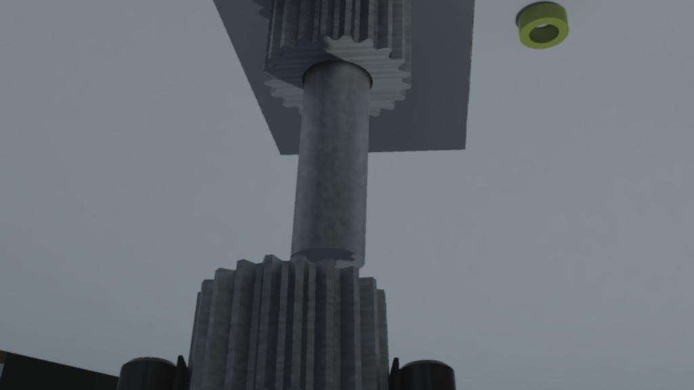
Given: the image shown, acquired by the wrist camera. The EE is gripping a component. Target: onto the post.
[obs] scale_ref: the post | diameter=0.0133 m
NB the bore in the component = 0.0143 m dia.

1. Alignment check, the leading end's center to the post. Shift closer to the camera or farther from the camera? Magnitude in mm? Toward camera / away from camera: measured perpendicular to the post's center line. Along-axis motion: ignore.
farther, 8 mm
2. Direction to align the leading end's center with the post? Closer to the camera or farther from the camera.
farther
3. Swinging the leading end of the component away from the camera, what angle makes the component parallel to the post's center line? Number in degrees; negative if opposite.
-10
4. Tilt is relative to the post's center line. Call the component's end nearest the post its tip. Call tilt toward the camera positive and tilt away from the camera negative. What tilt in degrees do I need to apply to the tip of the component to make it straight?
+10°
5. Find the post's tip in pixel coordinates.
(327, 261)
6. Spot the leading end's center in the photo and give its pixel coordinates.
(292, 302)
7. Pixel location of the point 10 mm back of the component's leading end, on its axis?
(290, 361)
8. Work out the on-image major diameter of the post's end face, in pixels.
75 px
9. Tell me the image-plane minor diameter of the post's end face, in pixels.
26 px
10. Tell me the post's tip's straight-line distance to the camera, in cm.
12.0 cm
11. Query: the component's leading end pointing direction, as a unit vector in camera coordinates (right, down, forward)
[-0.01, -0.81, 0.59]
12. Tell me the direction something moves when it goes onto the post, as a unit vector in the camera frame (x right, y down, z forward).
[0.04, -0.90, 0.44]
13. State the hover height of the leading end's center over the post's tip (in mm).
10 mm
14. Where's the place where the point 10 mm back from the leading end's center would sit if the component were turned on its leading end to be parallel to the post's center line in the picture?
(287, 365)
